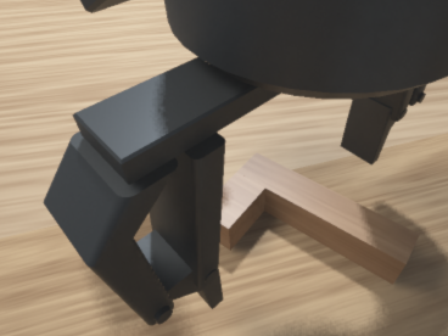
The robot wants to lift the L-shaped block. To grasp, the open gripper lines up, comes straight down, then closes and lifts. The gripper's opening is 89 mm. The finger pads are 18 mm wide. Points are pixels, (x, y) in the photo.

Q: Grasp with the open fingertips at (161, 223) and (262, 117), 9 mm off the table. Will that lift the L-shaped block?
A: No.
